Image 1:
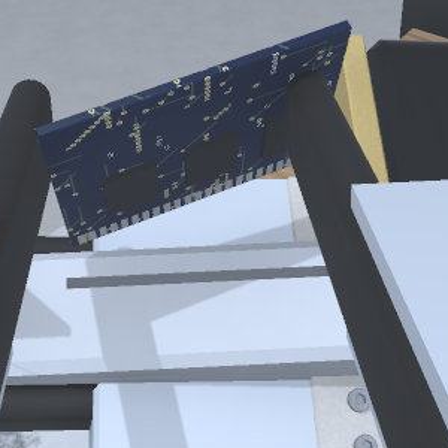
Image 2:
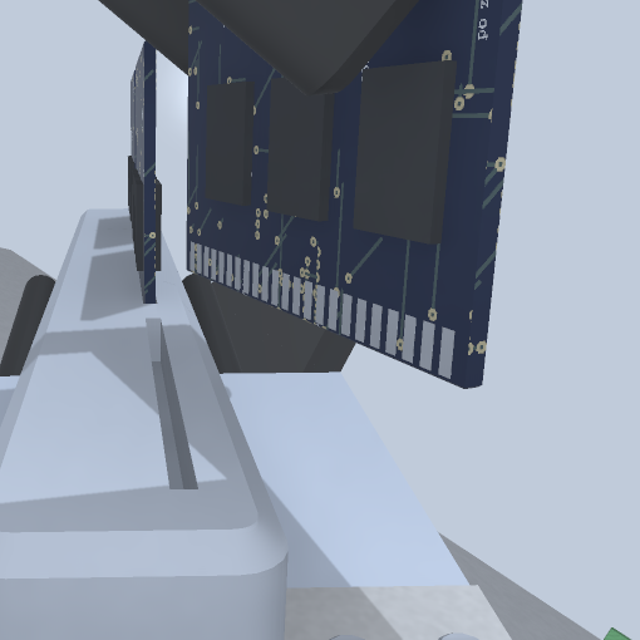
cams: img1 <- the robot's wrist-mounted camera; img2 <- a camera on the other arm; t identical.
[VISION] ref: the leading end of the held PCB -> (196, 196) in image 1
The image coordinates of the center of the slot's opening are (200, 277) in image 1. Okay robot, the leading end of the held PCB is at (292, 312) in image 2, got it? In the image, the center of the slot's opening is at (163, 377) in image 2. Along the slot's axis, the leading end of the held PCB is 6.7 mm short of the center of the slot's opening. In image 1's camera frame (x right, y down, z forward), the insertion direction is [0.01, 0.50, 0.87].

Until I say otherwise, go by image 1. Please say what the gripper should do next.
Twist the held PCB 19° clockwise, as seen from its rear end. Shift the held PCB 1 mm to the right and 13 mm nearer to the camera. Then push it straight in.

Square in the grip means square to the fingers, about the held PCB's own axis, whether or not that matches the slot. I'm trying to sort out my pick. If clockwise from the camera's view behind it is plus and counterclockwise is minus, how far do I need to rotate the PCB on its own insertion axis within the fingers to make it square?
19°

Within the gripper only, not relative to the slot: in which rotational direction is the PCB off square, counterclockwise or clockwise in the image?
Counterclockwise
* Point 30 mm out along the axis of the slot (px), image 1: (201, 211)
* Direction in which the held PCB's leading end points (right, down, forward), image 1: [0.01, 0.50, 0.87]
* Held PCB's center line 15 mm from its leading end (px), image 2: (298, 160)
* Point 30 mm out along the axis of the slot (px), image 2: (164, 70)
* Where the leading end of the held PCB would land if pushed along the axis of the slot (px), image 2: (289, 376)
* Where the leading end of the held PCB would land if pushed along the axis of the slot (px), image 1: (196, 211)

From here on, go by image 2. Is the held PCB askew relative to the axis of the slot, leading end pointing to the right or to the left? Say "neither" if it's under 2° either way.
neither

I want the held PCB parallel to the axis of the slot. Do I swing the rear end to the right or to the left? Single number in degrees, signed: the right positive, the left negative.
0
